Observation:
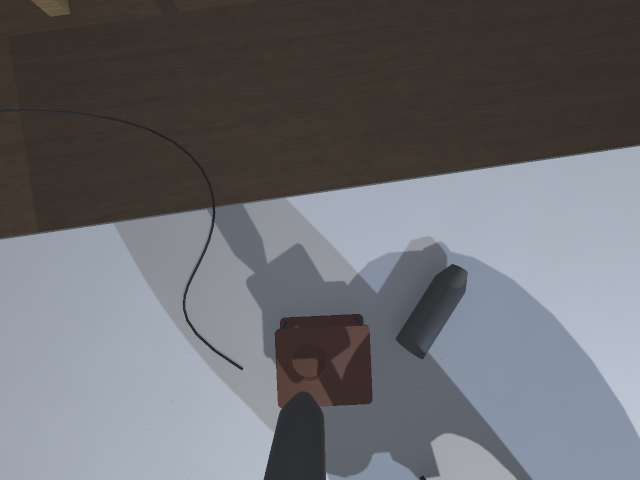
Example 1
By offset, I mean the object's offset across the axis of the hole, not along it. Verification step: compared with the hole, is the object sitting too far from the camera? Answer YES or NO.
YES
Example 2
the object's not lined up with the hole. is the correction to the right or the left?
to the right
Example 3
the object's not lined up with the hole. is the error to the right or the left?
to the left
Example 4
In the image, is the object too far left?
Yes
